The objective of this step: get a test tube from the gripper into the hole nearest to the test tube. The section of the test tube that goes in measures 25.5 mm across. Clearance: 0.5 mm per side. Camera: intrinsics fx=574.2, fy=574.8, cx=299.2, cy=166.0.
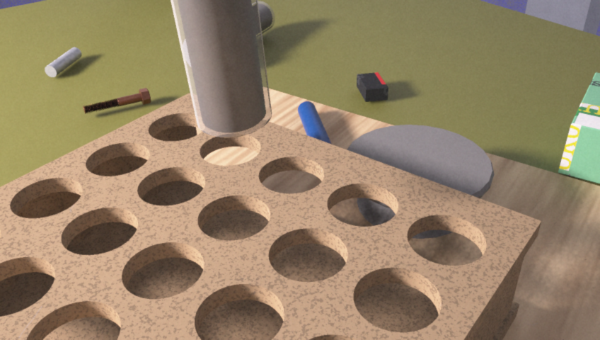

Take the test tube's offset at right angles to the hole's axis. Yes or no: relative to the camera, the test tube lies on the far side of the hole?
Yes
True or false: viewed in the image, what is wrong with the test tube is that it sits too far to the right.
True
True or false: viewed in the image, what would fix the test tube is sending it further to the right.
False
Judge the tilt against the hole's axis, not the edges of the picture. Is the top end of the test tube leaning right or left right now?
Left
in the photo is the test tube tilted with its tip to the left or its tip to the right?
right
